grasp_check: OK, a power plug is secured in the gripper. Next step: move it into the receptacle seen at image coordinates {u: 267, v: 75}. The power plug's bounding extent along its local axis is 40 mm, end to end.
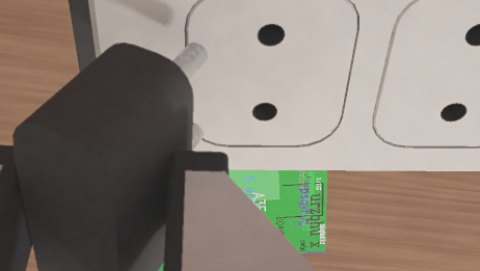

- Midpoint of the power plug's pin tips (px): (196, 92)
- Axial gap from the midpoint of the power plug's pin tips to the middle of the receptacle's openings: 4.6 mm
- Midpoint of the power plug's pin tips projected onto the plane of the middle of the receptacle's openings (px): (197, 76)
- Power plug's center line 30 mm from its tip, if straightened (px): (194, 223)
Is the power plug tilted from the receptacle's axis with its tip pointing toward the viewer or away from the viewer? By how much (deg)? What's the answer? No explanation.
Away, 4°
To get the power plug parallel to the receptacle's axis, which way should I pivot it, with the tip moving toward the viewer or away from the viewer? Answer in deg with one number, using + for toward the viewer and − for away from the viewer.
4
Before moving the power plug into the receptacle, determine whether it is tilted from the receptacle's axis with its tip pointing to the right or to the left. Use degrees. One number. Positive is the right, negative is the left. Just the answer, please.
28
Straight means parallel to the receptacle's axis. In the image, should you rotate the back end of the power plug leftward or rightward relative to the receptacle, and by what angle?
Rightward, 28°
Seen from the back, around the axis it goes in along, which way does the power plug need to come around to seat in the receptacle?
Counterclockwise
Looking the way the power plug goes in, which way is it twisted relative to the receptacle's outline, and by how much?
Clockwise, 2°
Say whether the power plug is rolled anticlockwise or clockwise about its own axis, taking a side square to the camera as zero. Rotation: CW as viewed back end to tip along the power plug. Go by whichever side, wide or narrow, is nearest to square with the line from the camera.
Anticlockwise
